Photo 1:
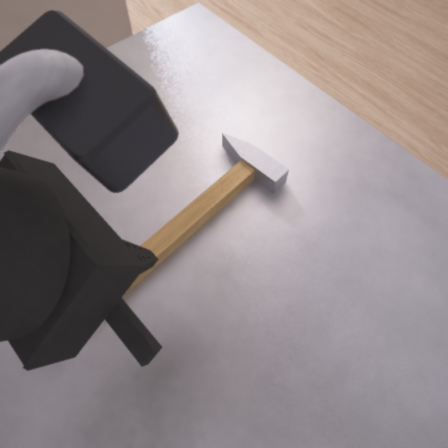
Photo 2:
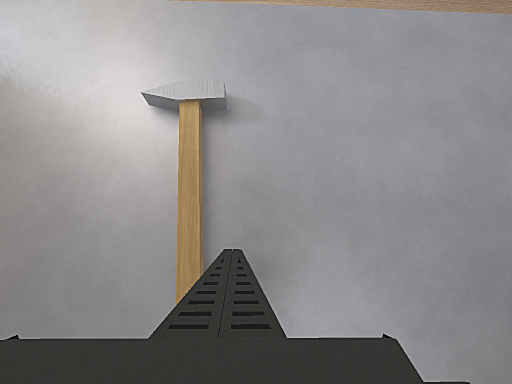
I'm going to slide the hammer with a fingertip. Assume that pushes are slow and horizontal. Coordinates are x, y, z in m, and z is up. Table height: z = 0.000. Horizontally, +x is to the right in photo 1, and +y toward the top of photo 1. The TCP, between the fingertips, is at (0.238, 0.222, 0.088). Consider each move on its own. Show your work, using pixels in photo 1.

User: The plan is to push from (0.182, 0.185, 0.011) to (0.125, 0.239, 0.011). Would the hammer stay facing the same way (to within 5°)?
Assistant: Center of mass: (242, 176)
Path: (91, 344) to (33, 279)
Looking along the push, its line passes 0.202 m left of the center of mass.
Pushing on the left turns it clockwise.
Answer: No.

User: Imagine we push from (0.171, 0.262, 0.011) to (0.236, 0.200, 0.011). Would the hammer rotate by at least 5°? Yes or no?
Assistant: Center of mass: (242, 176)
Path: (92, 254) to (162, 325)
Looking along the push, its line passes 0.153 m right of the center of mass.
Pushing on the right turns it counterclockwise.
Answer: Yes
